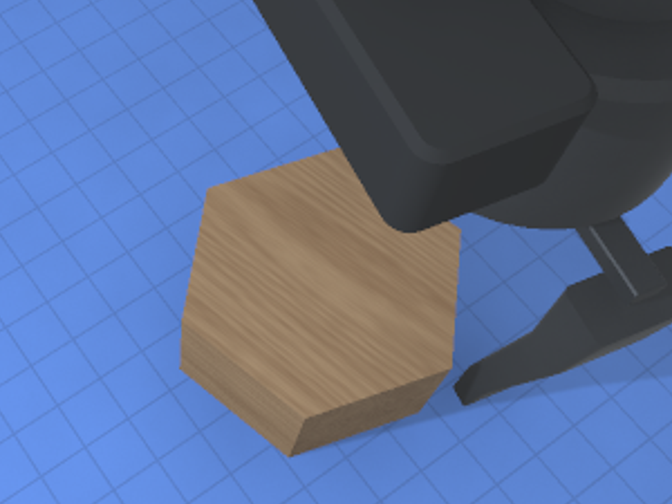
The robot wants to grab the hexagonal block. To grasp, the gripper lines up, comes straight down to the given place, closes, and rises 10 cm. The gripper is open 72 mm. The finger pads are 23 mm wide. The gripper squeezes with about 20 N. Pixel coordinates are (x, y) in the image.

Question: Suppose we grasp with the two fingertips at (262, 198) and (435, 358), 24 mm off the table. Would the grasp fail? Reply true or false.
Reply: true
